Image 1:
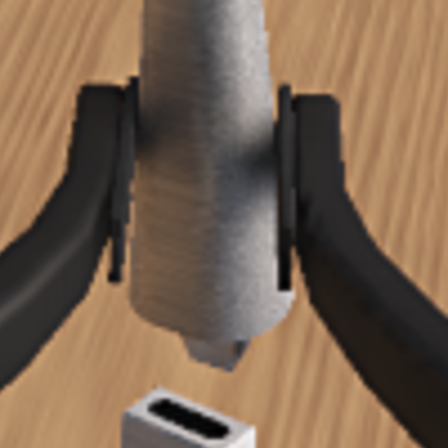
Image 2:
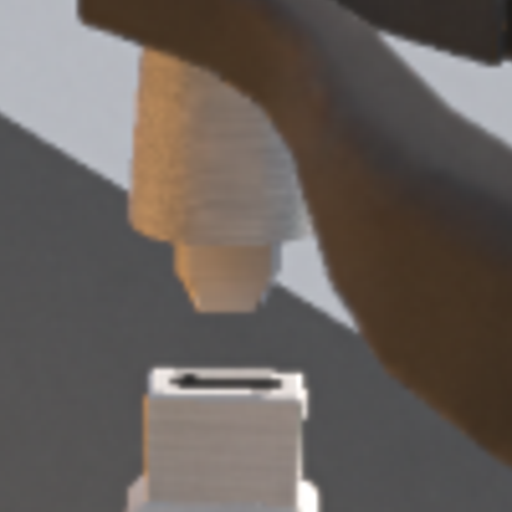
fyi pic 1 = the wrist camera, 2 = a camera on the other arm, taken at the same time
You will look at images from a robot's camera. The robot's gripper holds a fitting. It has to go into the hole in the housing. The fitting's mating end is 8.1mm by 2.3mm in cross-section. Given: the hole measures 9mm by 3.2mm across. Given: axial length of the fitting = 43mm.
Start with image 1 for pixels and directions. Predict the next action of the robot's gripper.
Swing the fitting's tail end 4° right and 4° to the far side, pivoting on its tip. Twist it 4° clockwise, as seen from its tail end. Shift the fitting 2.0 mm left and 2.9 mm to the near side. Then slide it straight in.
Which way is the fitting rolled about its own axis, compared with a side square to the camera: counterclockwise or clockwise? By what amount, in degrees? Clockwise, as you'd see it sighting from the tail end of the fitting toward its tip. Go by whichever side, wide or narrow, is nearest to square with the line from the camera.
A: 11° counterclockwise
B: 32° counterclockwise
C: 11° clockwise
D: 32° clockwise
D
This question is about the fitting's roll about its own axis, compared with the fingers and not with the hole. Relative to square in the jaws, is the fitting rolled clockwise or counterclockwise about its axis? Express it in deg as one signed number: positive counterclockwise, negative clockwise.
-29
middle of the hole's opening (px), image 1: [189, 419]
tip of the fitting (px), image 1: [212, 362]
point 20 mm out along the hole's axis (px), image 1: [197, 239]
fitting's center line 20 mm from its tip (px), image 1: [207, 186]
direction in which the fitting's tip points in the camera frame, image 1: [0.02, 0.84, 0.54]
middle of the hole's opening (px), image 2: [225, 382]
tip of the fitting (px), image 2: [228, 308]
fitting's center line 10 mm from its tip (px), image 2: [230, 184]
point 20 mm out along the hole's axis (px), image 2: [233, 123]
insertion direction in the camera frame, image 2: [-0.01, 0.90, 0.44]
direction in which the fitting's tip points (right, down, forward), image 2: [0.01, 0.85, 0.52]
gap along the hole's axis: 4.8 mm
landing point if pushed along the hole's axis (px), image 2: [226, 367]
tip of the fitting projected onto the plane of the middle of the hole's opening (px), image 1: [210, 403]
